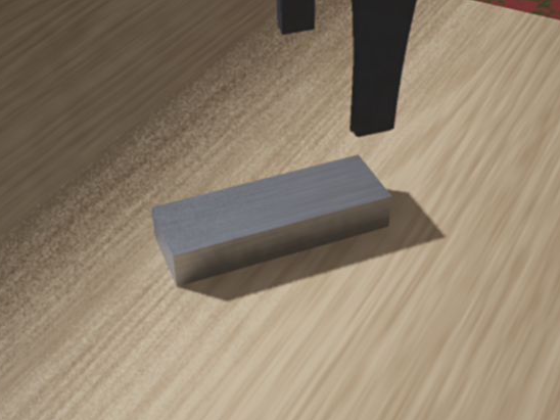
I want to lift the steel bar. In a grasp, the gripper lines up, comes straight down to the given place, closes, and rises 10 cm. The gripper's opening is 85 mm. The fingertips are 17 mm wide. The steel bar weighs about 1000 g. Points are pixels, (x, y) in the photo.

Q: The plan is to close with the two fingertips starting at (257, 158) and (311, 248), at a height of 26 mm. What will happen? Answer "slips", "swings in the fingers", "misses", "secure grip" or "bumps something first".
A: misses
